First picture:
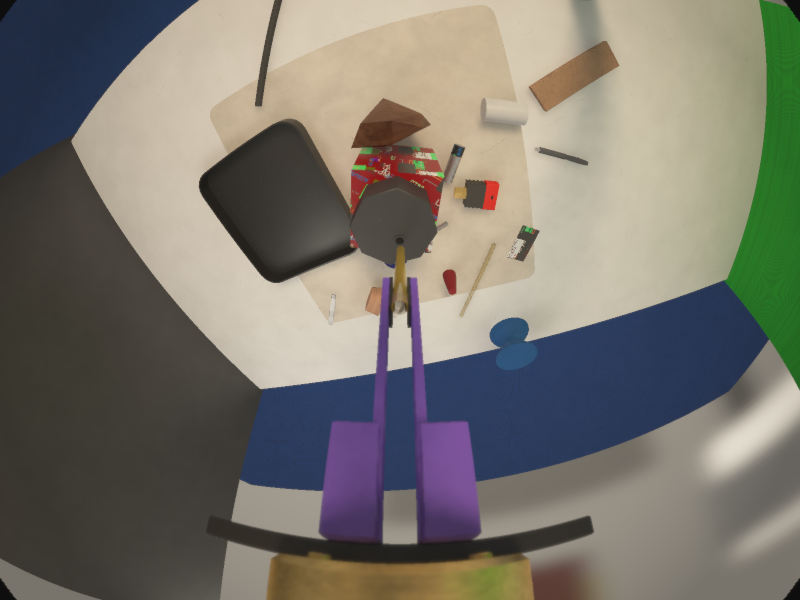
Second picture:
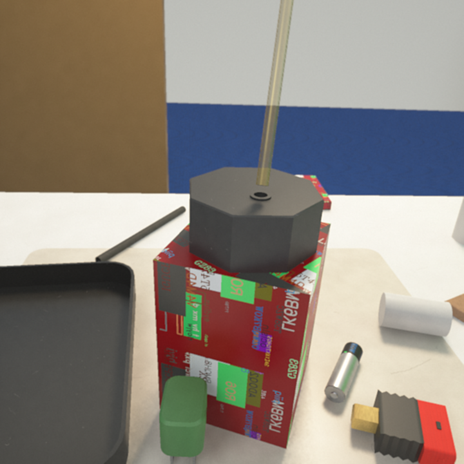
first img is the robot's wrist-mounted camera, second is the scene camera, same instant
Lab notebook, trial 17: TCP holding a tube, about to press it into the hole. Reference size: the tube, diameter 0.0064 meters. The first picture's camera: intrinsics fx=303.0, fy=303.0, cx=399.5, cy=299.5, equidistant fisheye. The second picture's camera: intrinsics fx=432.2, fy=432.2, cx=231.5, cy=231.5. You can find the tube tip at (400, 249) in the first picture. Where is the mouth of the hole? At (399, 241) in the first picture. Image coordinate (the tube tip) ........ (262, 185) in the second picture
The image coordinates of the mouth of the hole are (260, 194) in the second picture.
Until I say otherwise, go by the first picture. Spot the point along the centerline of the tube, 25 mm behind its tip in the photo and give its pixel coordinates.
(400, 253)

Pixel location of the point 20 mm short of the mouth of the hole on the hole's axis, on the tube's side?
(399, 253)

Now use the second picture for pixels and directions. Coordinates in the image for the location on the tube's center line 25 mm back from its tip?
(268, 136)

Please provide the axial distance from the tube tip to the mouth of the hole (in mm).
7.0

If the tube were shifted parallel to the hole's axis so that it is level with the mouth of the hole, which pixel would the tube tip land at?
(261, 198)

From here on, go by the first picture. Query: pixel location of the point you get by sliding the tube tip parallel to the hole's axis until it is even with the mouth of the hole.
(400, 245)

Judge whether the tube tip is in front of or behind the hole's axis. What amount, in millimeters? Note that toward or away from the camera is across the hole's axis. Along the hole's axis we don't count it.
4.4 mm behind

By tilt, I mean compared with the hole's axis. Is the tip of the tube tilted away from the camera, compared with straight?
Yes

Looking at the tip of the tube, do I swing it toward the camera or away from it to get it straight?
Toward

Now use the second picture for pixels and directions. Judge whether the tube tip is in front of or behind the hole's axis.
in front

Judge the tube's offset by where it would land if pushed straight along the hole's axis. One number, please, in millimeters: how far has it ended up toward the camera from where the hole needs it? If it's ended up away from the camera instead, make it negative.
+4.5 mm
